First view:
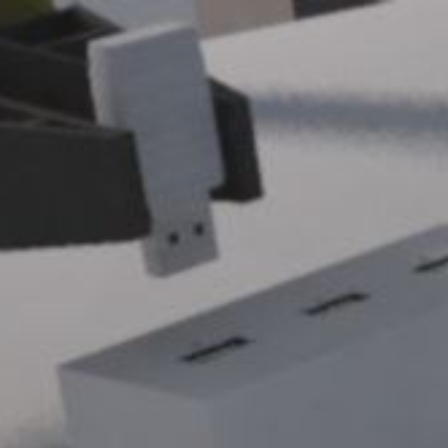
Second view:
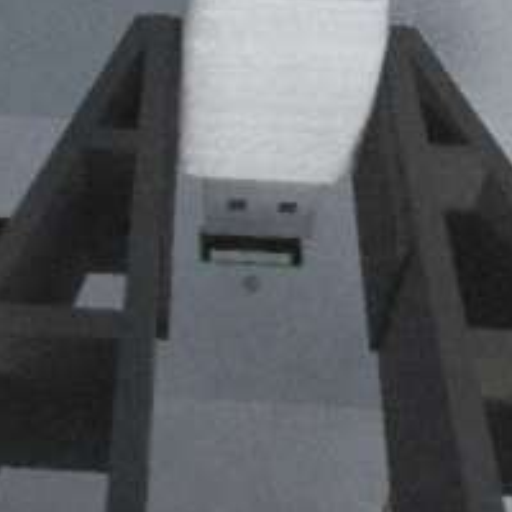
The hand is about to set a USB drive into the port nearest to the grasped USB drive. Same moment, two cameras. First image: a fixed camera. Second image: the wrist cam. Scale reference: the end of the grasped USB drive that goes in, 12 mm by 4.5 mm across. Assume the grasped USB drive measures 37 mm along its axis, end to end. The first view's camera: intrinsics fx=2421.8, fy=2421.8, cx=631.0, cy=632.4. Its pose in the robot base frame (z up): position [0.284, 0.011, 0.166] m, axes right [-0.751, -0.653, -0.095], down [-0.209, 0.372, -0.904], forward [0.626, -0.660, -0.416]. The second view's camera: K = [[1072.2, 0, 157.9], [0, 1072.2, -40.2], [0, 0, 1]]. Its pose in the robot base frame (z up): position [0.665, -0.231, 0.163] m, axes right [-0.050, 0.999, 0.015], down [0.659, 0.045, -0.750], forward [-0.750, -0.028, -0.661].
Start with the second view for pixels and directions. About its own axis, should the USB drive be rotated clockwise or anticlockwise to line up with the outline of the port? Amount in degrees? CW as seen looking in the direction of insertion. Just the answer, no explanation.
0°
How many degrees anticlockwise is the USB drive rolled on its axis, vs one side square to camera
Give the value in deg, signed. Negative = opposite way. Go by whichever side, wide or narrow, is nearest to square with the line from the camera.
+7
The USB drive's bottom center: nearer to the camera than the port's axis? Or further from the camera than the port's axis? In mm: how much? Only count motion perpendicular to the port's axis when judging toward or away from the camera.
nearer, 5 mm
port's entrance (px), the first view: (217, 350)
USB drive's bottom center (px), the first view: (183, 267)
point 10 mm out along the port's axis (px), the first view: (206, 290)
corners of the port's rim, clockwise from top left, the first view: (178, 359), (236, 337), (255, 341), (197, 363)
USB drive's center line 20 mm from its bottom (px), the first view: (161, 144)
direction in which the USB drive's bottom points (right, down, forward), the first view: [0.09, 0.90, 0.42]
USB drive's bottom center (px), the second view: (257, 220)
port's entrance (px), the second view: (251, 246)
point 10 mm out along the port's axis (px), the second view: (257, 197)
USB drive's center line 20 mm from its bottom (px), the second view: (273, 99)
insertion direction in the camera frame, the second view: [-0.02, 0.75, 0.66]
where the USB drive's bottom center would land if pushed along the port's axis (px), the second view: (249, 285)
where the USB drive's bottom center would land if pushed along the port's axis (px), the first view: (197, 345)
